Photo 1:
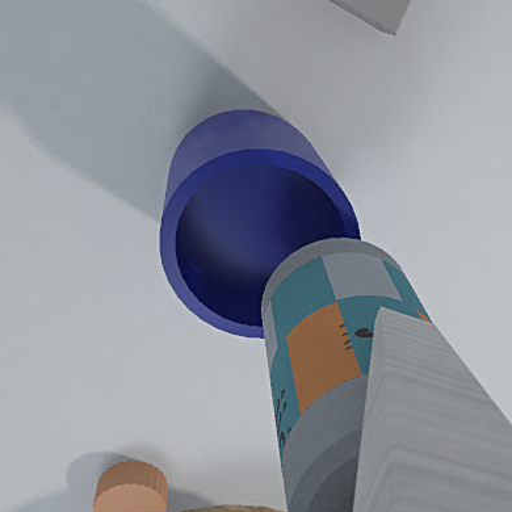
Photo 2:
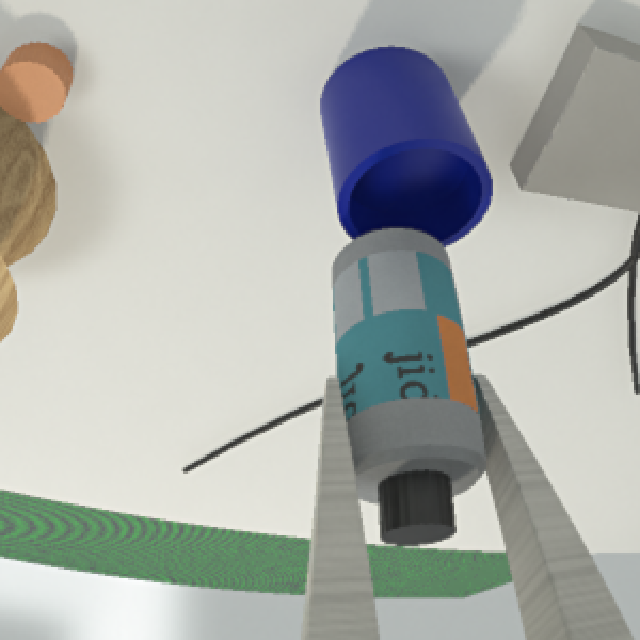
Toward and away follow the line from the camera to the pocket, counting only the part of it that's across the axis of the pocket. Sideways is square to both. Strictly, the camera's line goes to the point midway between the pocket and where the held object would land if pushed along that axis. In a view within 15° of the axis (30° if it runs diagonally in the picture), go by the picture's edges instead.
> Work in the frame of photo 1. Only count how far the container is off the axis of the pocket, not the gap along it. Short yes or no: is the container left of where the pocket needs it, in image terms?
No
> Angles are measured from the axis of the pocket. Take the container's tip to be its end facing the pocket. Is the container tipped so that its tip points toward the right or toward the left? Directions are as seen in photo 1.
Its tip points toward the right.
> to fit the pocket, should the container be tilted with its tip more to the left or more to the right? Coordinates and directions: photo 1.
left
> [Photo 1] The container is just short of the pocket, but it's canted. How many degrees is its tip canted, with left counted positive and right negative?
-2°
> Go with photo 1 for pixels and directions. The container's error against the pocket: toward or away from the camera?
Away
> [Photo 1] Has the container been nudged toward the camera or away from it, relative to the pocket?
Away from it
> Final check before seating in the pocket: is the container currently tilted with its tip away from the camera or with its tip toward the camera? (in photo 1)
It is tilted with its tip 2° toward the camera.
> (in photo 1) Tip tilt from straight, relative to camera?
2° toward the camera.
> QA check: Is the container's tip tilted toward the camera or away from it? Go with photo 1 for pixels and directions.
The tip is tilted 2° toward the camera.
